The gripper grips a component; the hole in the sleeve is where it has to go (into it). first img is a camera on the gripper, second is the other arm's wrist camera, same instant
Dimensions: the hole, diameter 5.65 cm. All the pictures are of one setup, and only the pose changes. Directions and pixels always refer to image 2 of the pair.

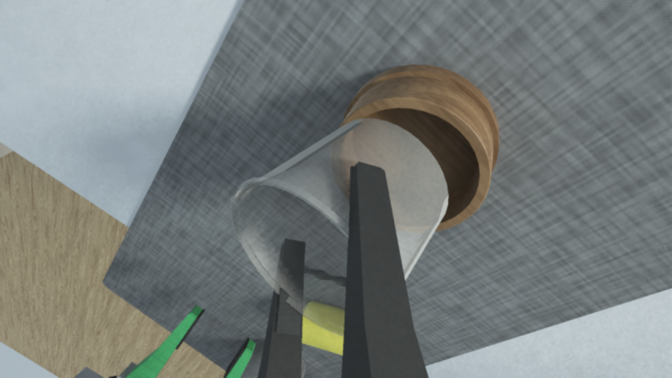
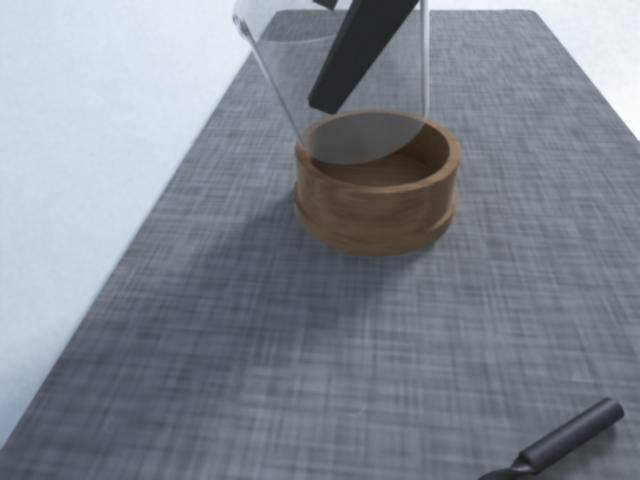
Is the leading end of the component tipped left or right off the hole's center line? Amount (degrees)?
Right, 12 degrees
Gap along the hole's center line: 0.0126 m

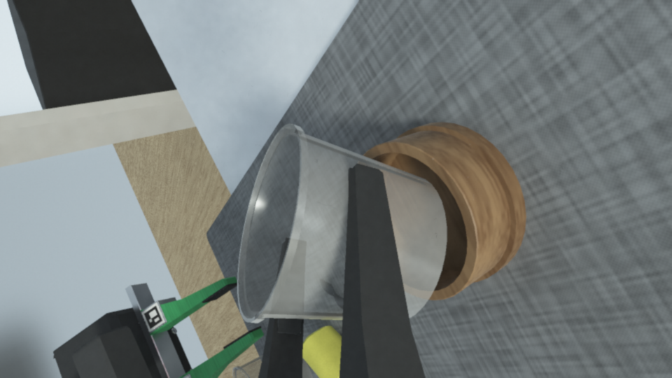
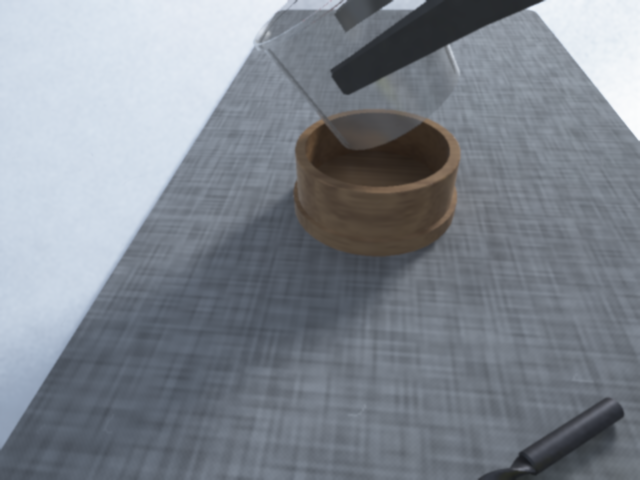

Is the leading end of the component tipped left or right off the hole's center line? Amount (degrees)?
Right, 33 degrees

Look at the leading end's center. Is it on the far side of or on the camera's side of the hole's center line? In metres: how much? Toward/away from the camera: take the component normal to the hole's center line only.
Far side, 0.0078 m
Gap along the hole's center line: 0.0138 m

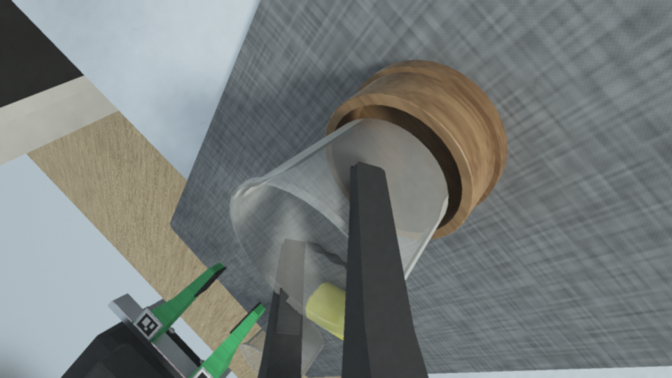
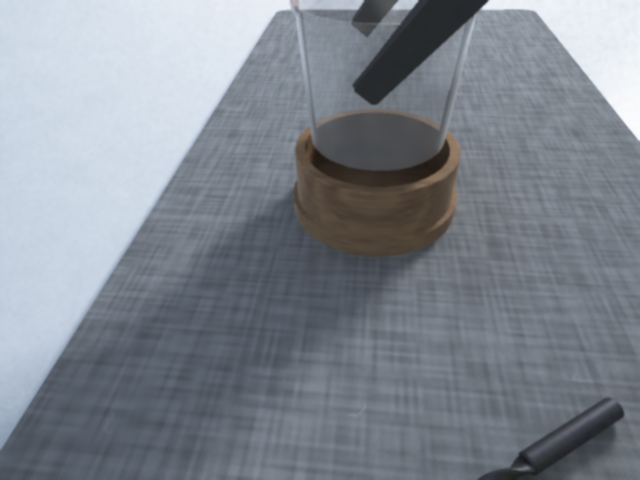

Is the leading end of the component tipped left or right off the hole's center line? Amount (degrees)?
0 degrees

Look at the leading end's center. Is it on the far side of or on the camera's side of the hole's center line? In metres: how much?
0.0000 m
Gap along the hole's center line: 0.0048 m
